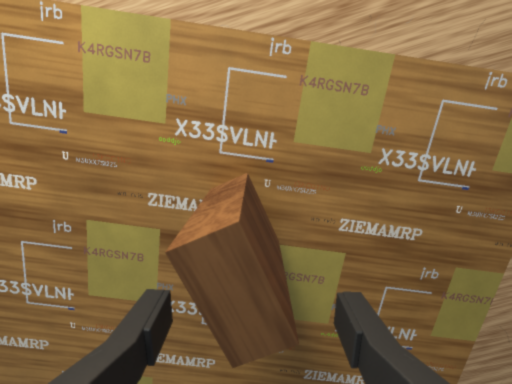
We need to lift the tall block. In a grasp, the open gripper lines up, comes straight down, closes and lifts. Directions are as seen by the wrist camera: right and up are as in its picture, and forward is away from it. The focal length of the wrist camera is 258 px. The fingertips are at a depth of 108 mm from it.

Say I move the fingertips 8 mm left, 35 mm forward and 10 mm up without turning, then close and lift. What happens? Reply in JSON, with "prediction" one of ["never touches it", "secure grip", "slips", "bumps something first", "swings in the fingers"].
{"prediction": "secure grip"}

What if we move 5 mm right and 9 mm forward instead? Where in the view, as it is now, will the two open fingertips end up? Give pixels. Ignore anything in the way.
[189, 296] and [339, 298]

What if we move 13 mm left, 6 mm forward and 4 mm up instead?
[146, 289] and [300, 291]
